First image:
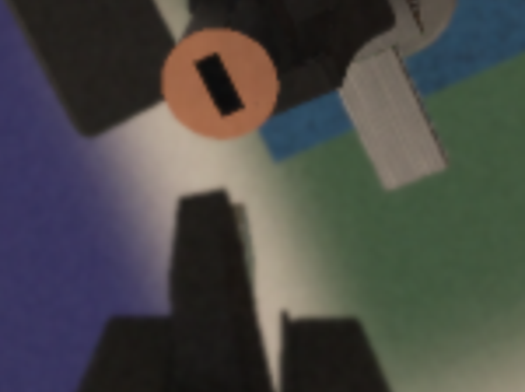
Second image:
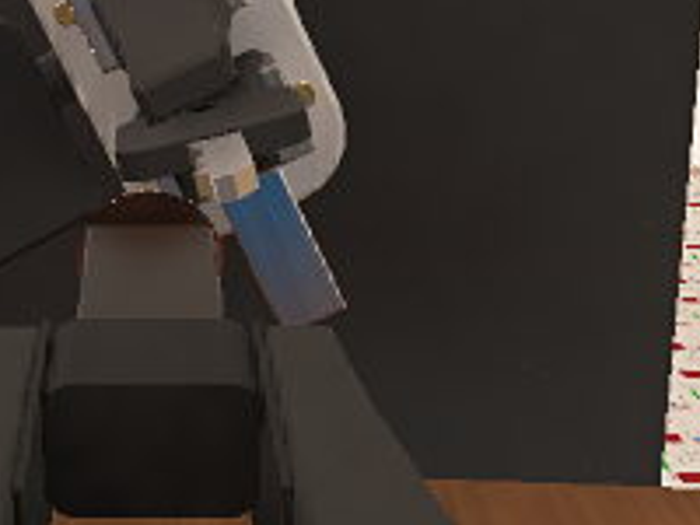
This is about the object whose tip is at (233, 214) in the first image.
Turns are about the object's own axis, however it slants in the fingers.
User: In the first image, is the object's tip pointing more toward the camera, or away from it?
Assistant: away

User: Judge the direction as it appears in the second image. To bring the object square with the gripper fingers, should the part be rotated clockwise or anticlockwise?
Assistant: anticlockwise

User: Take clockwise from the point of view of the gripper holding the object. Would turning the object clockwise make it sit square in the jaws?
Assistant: yes
